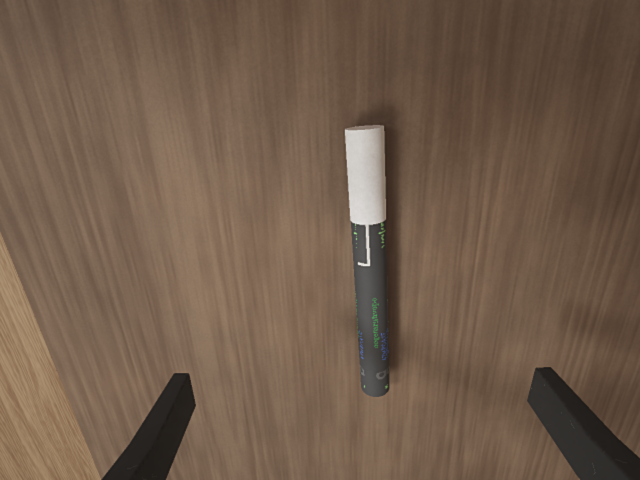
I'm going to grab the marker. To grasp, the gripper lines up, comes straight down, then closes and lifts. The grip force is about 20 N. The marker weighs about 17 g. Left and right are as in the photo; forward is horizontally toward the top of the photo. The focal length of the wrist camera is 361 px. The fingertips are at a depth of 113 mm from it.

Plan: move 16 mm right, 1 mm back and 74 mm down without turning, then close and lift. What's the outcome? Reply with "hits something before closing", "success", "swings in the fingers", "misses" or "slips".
success

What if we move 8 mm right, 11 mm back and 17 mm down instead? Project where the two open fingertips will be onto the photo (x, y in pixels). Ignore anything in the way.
(232, 378) and (519, 373)

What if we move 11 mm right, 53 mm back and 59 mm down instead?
(264, 381) and (468, 377)
